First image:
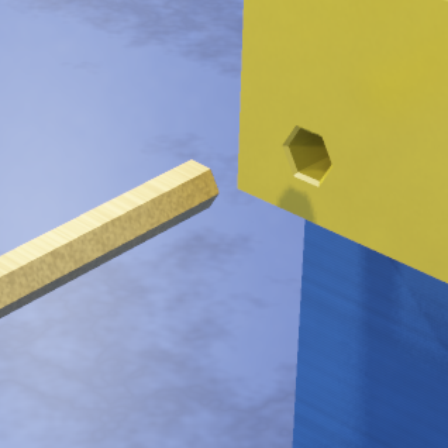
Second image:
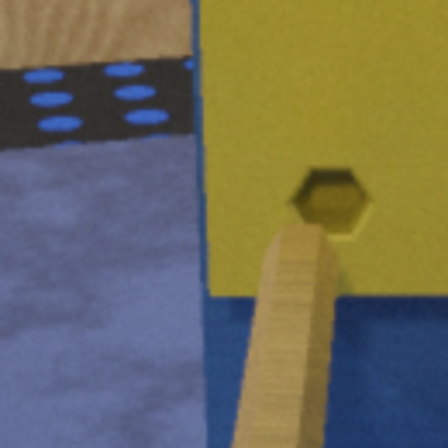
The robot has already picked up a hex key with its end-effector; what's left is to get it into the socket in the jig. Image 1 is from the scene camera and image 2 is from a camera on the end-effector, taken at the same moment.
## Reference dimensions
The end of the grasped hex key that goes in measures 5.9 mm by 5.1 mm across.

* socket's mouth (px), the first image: [307, 156]
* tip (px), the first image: [202, 182]
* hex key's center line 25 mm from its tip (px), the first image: [39, 267]
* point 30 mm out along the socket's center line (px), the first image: [130, 245]
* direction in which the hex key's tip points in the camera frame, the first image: [0.70, -0.39, 0.60]
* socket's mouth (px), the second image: [331, 204]
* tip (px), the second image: [302, 252]
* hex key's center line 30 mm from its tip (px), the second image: [280, 428]
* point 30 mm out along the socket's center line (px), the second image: [324, 342]
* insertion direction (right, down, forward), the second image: [0.02, -0.32, 0.95]
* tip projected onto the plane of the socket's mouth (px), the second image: [307, 184]
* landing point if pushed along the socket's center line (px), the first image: [295, 136]
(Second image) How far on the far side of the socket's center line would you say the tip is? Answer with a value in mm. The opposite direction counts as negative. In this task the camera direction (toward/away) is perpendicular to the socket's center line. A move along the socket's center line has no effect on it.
-1.7
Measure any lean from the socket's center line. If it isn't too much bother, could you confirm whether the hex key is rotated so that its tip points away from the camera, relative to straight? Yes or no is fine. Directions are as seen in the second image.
No
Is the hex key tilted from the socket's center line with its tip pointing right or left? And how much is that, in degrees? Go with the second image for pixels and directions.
right, 1°
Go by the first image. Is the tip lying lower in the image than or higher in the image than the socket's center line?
higher
